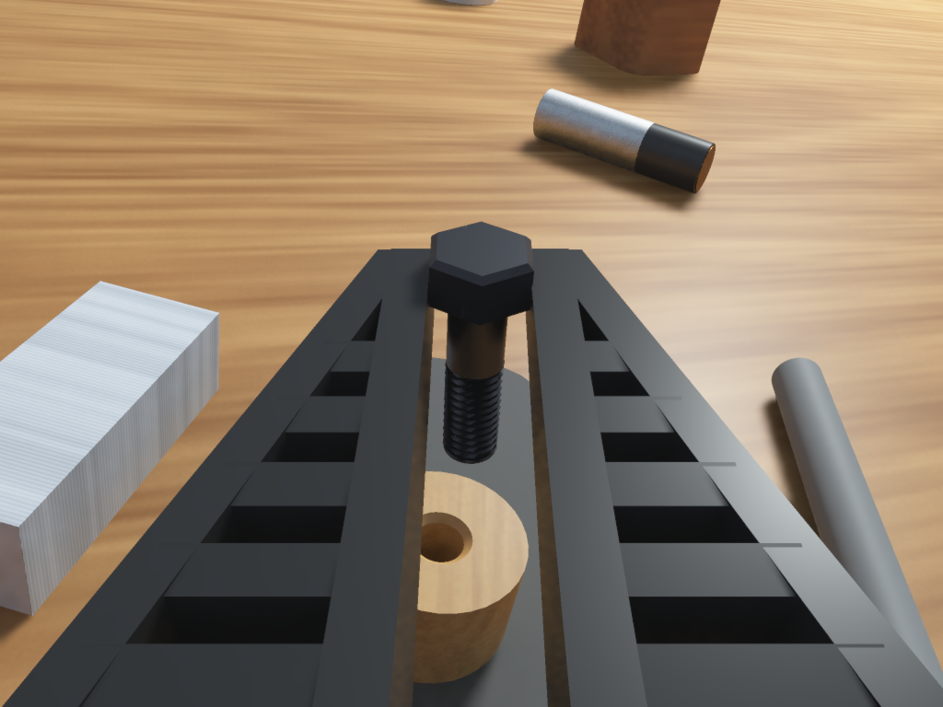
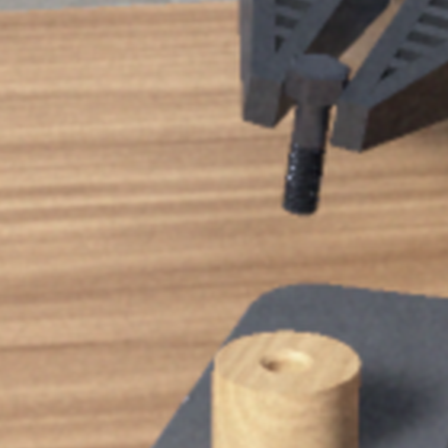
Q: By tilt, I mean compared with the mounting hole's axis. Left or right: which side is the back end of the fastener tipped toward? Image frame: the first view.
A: Left

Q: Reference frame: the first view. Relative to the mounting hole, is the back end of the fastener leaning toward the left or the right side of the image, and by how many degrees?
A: Toward the left side, 7 degrees

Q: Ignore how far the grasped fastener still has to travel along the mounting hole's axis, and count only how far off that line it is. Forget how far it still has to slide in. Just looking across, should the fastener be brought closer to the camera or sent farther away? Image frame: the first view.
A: farther away
